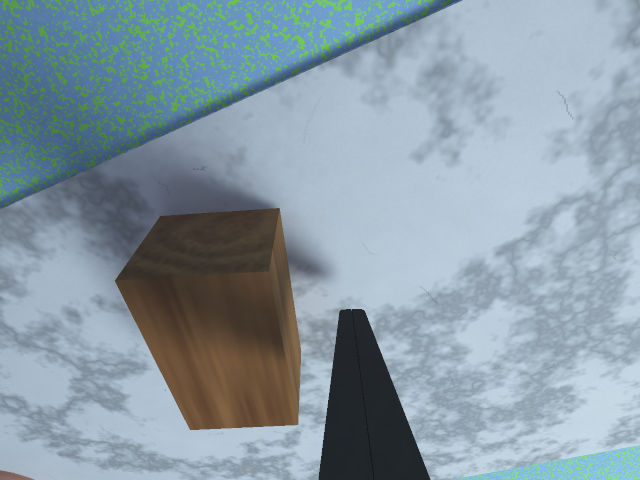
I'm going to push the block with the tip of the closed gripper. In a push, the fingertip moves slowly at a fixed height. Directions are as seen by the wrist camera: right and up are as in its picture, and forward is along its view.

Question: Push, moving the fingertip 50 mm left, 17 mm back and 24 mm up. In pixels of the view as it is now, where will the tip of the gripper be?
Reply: [192, 244]

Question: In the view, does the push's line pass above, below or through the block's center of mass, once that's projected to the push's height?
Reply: Above it

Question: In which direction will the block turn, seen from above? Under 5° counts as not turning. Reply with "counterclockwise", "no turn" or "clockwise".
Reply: counterclockwise
